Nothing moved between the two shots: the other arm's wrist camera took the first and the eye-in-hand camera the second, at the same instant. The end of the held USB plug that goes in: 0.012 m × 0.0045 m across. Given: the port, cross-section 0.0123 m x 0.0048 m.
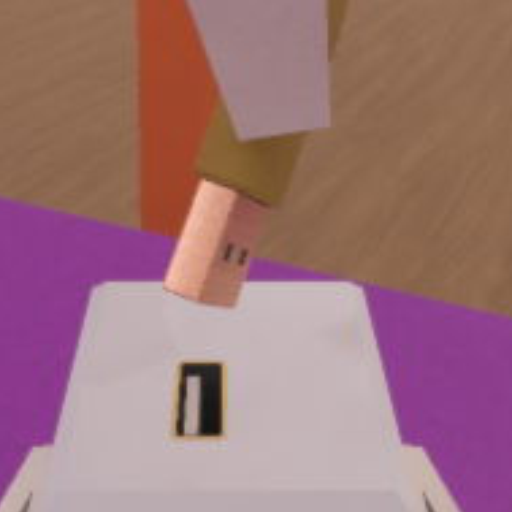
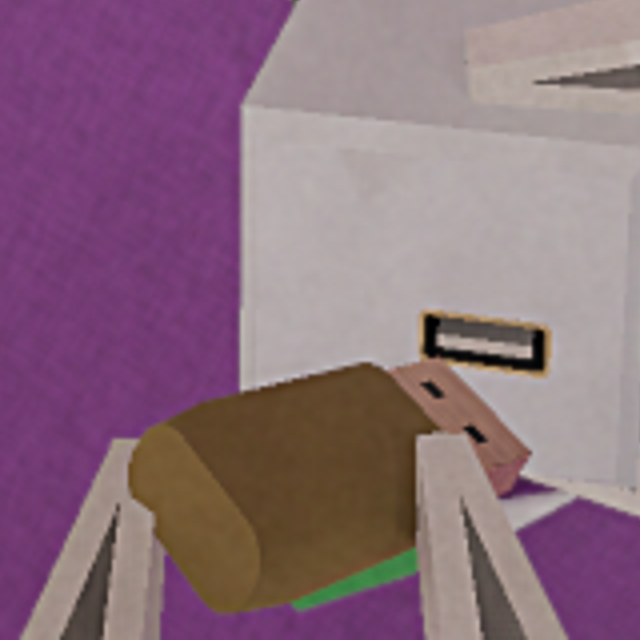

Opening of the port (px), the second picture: [483, 343]
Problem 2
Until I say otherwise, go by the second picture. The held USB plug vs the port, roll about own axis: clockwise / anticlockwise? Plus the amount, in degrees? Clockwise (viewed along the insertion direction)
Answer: Clockwise, 24.9 degrees
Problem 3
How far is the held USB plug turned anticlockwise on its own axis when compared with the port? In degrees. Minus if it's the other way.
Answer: -24.9
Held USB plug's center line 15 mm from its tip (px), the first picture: [246, 166]
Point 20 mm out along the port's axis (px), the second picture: [465, 482]
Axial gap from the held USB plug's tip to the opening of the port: 11.9 mm
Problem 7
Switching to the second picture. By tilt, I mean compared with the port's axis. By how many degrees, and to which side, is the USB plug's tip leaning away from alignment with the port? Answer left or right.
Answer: 27.8 degrees, right
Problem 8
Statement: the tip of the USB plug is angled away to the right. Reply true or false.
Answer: true
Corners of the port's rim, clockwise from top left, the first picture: [180, 363], [222, 363], [221, 436], [175, 436]
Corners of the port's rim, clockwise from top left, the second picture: [423, 313], [546, 329], [544, 373], [422, 356]
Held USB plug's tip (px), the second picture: [473, 421]
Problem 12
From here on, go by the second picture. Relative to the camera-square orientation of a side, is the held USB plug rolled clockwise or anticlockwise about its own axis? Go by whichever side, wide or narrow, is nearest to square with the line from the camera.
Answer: Anticlockwise
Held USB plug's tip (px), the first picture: [199, 299]
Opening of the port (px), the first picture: [200, 397]
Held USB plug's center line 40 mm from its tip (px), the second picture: [193, 515]
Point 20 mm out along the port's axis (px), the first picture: [199, 230]
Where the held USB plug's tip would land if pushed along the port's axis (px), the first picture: [199, 397]
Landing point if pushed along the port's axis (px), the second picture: [483, 343]
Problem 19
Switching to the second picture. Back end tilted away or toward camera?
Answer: toward
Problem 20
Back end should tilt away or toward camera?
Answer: away
